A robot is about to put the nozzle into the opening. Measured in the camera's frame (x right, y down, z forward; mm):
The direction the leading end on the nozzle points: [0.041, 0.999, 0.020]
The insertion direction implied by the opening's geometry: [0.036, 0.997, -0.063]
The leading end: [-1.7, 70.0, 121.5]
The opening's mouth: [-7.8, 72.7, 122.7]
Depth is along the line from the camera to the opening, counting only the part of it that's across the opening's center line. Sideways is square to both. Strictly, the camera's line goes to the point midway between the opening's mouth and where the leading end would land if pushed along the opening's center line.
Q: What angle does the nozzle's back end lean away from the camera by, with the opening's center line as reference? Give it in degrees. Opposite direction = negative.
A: -4.8
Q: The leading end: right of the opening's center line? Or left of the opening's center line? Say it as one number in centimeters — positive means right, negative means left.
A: 0.6
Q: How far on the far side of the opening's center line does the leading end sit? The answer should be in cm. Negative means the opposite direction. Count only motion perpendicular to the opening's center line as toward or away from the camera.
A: -0.2
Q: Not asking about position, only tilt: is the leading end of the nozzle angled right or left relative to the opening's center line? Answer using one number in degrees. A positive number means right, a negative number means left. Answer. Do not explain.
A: 0.6
